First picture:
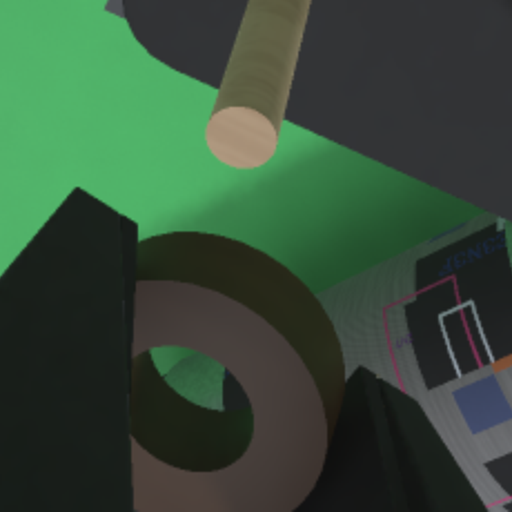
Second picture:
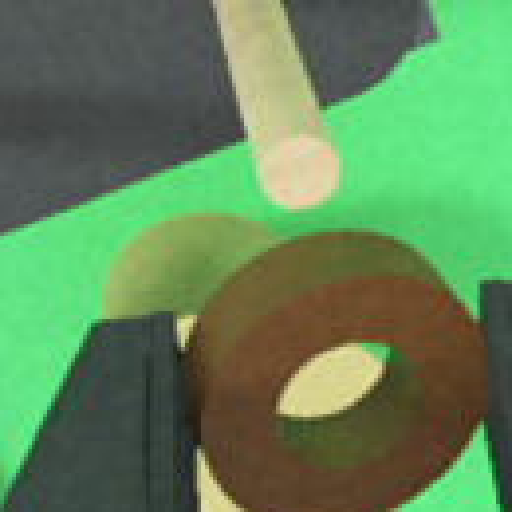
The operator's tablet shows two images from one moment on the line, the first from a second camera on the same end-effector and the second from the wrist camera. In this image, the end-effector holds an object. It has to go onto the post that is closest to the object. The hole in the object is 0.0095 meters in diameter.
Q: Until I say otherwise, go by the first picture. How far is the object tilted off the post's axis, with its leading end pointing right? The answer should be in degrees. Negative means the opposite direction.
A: 8
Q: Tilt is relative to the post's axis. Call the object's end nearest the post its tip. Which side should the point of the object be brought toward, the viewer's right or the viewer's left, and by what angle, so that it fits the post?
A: The viewer's left, 8°
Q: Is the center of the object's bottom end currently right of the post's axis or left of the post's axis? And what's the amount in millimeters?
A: right, 2 mm
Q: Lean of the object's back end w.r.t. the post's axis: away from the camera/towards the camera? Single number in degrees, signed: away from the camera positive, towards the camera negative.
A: -4
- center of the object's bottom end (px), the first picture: (212, 351)
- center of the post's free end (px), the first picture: (241, 137)
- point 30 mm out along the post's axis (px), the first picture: (167, 396)
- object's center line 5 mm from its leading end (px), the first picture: (189, 399)
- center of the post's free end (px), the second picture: (299, 172)
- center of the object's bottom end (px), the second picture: (320, 356)
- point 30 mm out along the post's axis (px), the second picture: (366, 392)
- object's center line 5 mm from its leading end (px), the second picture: (345, 398)
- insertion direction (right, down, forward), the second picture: [-0.18, -0.50, 0.85]
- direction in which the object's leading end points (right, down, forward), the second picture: [-0.33, -0.48, 0.82]
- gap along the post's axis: 25 mm
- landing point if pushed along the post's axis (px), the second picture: (273, 182)
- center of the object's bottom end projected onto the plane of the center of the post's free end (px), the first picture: (263, 148)
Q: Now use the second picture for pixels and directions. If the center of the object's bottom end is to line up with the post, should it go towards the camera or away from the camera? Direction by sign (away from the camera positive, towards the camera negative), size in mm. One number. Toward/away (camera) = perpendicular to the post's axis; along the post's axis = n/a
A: 0
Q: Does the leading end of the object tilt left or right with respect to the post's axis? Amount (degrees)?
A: left, 9°
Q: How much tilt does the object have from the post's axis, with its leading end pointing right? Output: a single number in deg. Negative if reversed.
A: -9
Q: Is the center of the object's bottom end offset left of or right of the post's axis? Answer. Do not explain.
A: left
